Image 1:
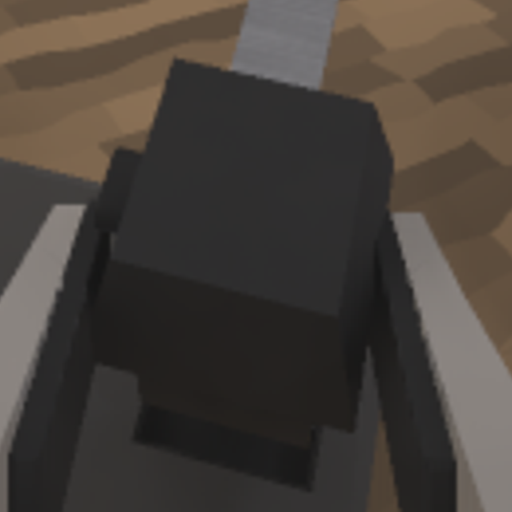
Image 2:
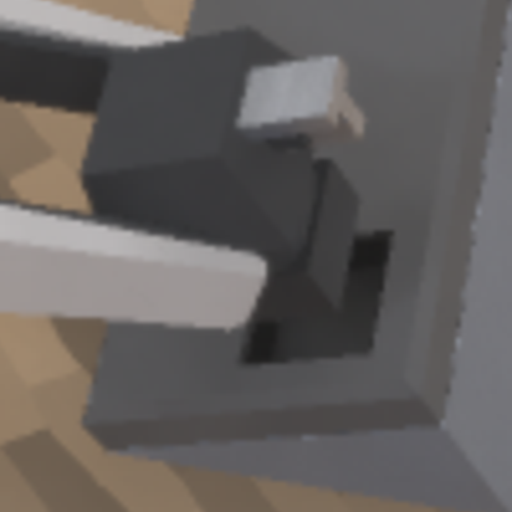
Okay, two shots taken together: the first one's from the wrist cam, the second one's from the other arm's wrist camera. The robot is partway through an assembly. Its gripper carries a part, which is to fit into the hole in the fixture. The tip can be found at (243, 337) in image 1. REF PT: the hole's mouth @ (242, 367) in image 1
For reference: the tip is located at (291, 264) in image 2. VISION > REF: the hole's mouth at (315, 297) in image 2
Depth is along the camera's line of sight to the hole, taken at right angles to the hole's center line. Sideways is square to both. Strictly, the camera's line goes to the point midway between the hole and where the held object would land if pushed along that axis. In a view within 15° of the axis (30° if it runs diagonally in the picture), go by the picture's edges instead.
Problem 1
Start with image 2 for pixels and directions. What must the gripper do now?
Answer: It's lined up and straight, so guide it straight in.
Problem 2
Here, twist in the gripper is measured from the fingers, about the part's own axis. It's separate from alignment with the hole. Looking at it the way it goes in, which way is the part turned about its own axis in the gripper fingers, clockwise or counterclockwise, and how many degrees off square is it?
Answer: 13° clockwise
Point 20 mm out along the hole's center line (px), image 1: (244, 288)
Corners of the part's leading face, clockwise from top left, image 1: (189, 240), (334, 277), (304, 446), (145, 401)
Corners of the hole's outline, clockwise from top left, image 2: (267, 248), (388, 233), (367, 350), (242, 362)
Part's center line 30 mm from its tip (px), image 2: (182, 124)
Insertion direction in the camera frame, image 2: [0.49, 0.61, 0.63]
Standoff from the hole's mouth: 7.6 mm
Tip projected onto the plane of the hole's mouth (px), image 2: (317, 297)
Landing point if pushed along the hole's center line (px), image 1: (242, 365)
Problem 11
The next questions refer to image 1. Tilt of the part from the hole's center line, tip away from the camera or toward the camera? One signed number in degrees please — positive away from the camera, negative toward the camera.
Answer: 0
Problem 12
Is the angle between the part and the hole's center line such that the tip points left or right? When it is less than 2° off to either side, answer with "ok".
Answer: ok
